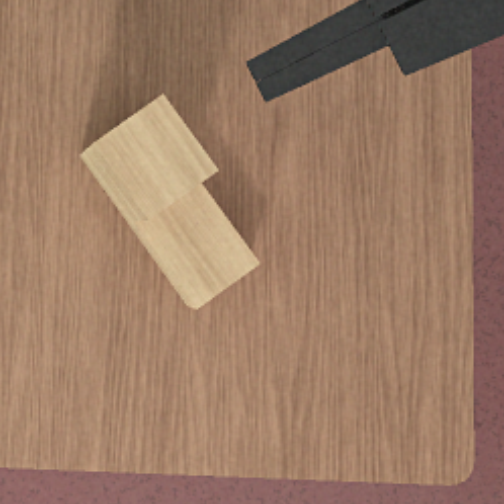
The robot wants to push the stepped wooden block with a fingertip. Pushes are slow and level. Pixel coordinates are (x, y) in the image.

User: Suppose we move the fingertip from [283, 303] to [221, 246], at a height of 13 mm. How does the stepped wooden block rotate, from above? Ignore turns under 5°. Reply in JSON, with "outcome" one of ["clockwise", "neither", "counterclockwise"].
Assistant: {"outcome": "neither"}
